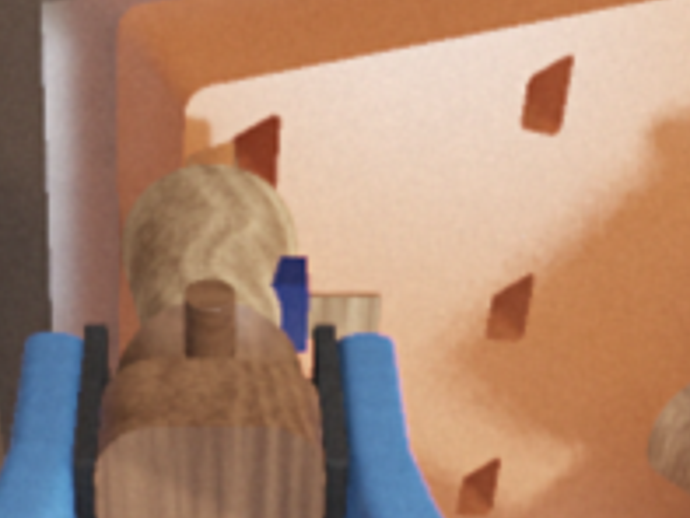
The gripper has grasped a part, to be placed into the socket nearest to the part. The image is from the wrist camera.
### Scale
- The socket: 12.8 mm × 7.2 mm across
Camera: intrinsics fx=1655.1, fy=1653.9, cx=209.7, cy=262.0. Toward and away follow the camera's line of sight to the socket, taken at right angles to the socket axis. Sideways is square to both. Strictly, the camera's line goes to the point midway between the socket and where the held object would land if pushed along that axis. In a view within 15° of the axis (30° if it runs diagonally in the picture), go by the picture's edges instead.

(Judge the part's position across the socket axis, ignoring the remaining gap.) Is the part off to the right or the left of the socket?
It's off to the left.
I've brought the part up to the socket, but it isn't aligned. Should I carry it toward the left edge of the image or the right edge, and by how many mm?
The right edge, 5.6 mm
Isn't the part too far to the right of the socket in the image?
No
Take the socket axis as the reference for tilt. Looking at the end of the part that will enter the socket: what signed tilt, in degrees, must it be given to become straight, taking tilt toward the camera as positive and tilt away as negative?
14°
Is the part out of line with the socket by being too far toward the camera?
Yes
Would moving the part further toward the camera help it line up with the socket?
No
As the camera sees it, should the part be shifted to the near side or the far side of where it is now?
the far side
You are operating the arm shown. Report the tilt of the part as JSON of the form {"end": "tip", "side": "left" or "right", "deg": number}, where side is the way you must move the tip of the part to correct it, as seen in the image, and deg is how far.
{"end": "tip", "side": "left", "deg": 19}
